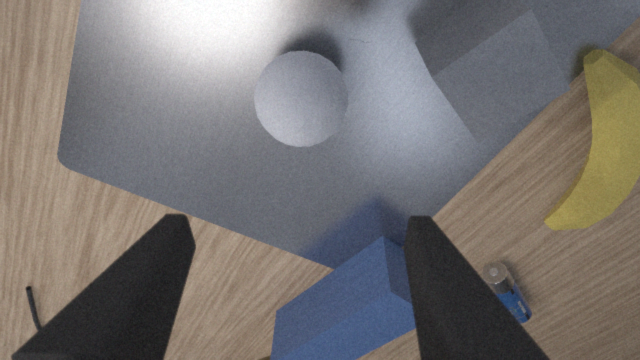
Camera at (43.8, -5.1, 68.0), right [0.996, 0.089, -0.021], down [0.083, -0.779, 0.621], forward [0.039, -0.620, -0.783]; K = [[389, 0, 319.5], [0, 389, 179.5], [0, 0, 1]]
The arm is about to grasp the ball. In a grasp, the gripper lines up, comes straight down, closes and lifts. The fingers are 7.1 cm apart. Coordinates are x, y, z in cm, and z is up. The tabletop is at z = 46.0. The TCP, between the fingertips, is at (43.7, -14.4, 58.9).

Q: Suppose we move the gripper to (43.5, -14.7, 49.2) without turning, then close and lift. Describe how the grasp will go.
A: It's held firmly, and lifts cleanly.

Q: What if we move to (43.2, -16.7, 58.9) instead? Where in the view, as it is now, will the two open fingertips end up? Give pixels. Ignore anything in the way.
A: (183, 272) and (377, 274)

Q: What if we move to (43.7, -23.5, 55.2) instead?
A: (229, 296) and (358, 298)
